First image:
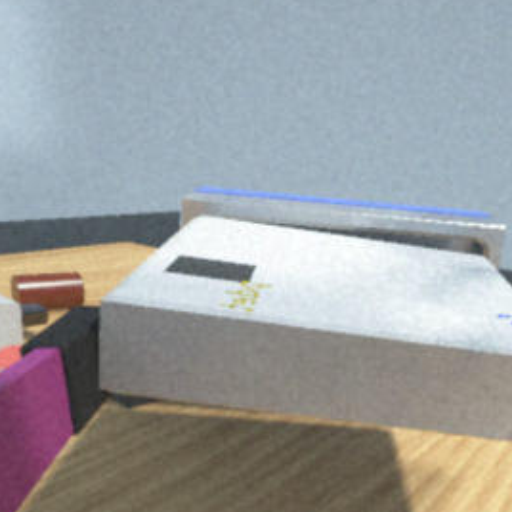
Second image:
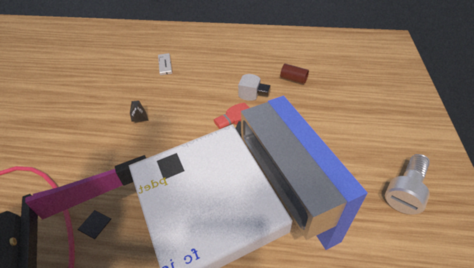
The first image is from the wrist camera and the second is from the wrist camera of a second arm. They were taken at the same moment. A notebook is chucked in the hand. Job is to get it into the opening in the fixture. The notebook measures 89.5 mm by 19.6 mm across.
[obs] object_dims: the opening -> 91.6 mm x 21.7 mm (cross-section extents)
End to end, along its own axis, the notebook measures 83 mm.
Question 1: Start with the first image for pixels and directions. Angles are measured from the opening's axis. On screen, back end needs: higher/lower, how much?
Higher, 3°

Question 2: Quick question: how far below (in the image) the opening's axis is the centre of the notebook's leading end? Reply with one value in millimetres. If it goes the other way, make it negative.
-0.6

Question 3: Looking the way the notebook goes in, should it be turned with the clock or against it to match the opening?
Against it

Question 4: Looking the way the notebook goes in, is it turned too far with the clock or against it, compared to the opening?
With it

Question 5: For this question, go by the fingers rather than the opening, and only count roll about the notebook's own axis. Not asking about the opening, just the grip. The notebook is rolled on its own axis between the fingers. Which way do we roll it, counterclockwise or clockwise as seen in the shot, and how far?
Counterclockwise, 8°
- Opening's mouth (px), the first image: (339, 263)
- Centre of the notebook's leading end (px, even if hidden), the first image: (340, 267)
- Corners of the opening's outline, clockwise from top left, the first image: (196, 216), (486, 242), (476, 308), (195, 285)
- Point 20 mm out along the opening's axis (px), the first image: (339, 276)
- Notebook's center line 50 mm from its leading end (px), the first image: (340, 319)
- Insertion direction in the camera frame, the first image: [-0.01, -0.32, 0.95]
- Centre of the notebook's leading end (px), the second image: (259, 174)
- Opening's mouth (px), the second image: (270, 170)
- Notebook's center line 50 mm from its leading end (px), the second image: (195, 202)
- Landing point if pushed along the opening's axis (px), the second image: (270, 169)
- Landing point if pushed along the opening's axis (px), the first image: (340, 261)

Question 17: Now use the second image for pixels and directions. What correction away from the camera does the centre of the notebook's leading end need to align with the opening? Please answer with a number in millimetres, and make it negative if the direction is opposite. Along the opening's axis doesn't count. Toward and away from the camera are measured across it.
0.5
